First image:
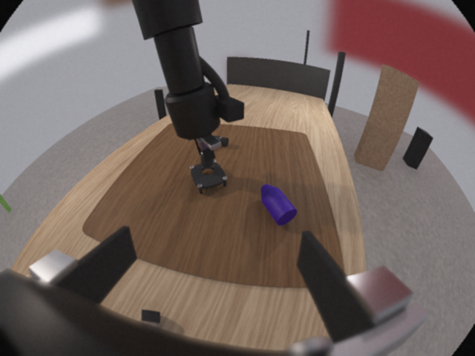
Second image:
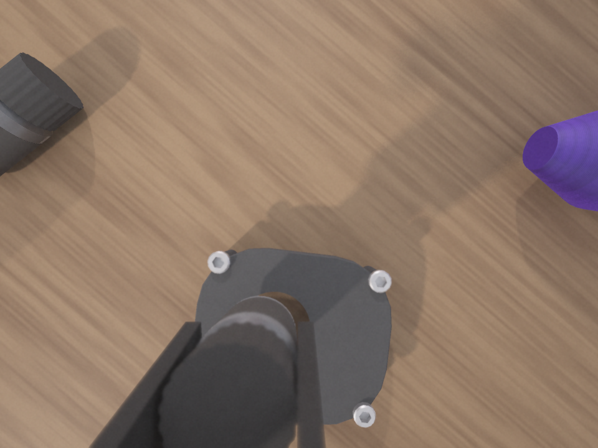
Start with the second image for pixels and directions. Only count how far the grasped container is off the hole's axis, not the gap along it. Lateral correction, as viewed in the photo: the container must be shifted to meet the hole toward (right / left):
Right
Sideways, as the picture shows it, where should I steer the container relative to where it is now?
Further right
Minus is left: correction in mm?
3.7 mm
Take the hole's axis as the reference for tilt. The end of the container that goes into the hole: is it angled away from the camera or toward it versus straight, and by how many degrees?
Away from the camera, 5.3°
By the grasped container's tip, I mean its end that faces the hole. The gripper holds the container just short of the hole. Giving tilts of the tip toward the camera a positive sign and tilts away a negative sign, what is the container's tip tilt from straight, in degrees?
-5.3°
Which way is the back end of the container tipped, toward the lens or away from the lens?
Toward the lens
